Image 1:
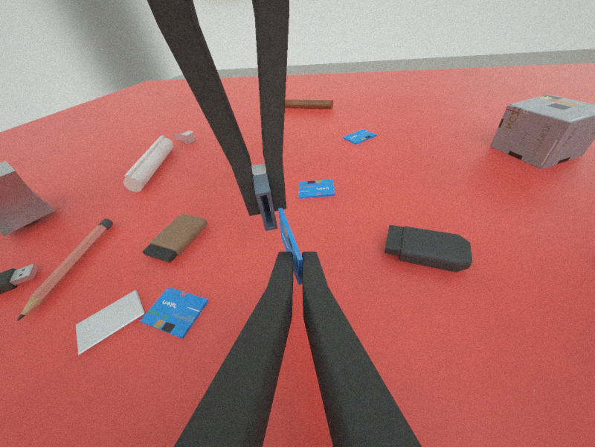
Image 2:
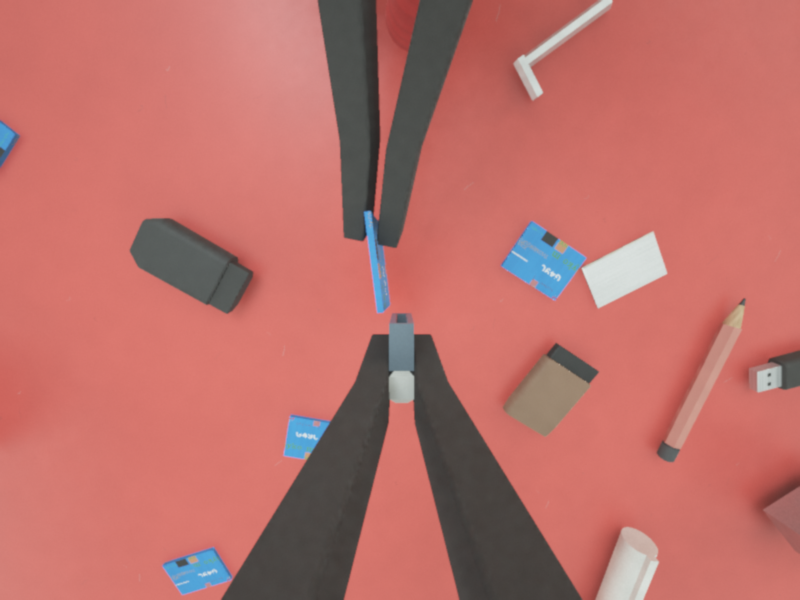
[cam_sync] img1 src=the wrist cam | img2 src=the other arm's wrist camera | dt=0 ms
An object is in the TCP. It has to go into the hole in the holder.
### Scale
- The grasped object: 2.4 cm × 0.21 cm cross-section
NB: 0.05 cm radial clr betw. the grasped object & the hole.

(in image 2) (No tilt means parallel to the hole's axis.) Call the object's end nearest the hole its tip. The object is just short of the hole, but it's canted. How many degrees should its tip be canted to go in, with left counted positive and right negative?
+6.9°
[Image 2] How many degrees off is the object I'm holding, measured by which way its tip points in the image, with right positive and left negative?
6.9°
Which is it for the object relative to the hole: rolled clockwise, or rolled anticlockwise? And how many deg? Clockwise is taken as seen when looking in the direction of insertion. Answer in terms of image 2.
3.4 deg clockwise
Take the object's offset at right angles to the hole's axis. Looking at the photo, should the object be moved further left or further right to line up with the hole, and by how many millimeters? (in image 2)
Further right, 5.8 mm
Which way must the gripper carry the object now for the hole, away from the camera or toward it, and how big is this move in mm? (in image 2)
Toward the camera, 8.0 mm.
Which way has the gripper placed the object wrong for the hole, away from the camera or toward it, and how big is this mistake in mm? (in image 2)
Away from the camera, 8.0 mm.
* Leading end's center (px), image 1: [281, 223]
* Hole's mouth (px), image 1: [267, 213]
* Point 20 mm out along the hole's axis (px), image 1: [273, 244]
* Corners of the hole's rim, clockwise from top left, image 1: [260, 196], [266, 195], [273, 227], [268, 228]
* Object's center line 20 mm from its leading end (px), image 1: [292, 252]
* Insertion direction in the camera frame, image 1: [-0.20, -0.76, 0.61]
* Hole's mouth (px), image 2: [401, 317]
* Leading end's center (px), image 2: [384, 309]
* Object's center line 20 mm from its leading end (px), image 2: [377, 252]
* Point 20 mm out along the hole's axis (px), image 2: [401, 256]
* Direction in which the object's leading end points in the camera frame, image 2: [0.12, 0.99, 0.08]
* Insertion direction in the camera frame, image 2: [0.00, 1.00, 0.07]
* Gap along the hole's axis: 0.0020 m
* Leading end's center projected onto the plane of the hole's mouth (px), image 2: [384, 314]
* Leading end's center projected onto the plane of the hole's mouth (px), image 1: [280, 220]
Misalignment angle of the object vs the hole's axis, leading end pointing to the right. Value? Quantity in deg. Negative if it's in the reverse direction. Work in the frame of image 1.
-6.9
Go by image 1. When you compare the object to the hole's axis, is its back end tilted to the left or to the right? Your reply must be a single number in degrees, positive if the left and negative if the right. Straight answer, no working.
-6.9
